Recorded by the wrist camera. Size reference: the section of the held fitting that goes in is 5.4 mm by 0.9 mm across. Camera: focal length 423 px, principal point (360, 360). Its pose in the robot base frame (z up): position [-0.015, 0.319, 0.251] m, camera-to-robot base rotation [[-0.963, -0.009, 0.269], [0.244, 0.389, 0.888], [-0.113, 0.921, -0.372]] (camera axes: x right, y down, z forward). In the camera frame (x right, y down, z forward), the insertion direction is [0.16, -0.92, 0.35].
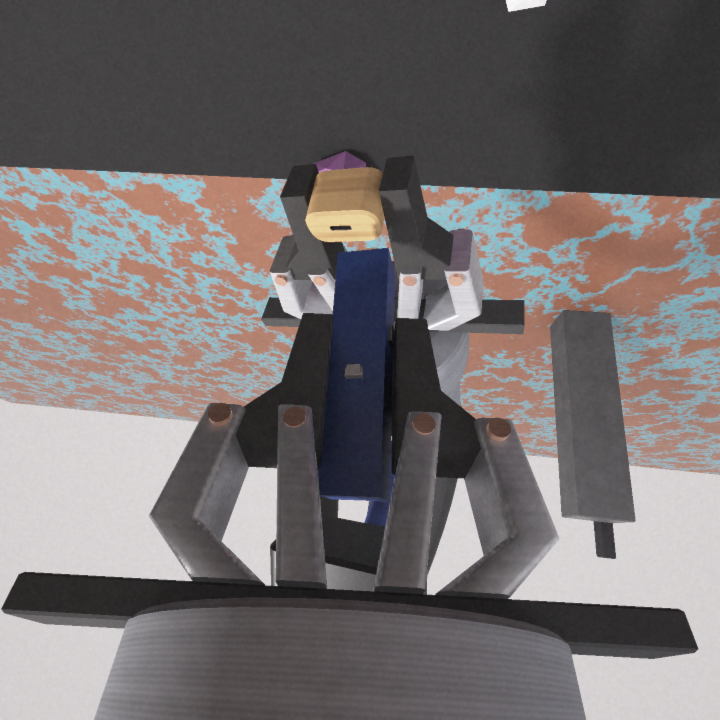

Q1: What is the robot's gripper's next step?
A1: Tilt the held fitting's rear end 6° left, pivoting on its tip. Move the held fitting 8.9 mm left. Then slide it straight in.
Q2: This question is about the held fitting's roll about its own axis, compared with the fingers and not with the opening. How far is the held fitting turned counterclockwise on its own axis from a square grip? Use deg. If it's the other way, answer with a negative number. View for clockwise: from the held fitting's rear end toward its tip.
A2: 14
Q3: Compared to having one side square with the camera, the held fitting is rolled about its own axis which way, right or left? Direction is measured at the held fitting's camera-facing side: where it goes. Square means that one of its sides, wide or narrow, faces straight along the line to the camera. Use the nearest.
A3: left
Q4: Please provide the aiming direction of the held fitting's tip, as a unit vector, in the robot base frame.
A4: [0.06, -0.01, -1.00]
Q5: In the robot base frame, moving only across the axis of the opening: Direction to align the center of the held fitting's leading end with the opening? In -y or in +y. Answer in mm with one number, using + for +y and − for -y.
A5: -3.0
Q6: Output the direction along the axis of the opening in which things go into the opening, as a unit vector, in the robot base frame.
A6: [-0.05, -0.01, -1.00]
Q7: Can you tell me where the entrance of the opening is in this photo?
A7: (340, 228)
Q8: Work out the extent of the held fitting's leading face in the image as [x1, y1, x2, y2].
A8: [358, 247, 377, 250]
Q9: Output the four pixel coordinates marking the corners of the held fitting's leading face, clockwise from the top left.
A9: (358, 248), (377, 247), (377, 249), (359, 250)
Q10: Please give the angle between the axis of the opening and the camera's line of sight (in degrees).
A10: 53
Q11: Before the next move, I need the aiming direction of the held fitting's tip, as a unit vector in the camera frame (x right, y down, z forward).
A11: [0.05, -0.93, 0.37]
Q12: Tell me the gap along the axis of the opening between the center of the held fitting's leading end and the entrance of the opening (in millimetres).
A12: 5.3
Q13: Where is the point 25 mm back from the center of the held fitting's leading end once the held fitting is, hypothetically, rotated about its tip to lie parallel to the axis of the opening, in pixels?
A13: (354, 327)
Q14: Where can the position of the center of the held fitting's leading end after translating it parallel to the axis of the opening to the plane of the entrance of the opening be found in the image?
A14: (370, 233)
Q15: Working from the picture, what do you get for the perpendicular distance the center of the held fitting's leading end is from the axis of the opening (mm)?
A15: 8.9
